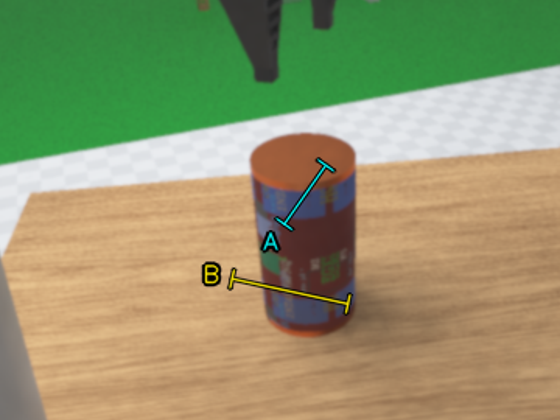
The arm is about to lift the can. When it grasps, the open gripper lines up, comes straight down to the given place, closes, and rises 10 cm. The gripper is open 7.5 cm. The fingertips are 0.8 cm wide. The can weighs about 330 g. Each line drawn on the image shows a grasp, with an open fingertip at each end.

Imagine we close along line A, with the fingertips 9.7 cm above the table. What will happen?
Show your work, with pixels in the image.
Open fingertips: [284, 224] and [325, 165]
Way in: clear.
The fingers overlap it by 2.5 cm from their tips.
Width at the pads: 6.5 cm
Once gripped, the pads press on it head-on.
Weight: about 330 g
Center of mass: [306, 237], 0.2 cm horizontally from the middle of where it's gripped
The pads can hold that.
Answer: It's held firmly, and lifts cleanly.
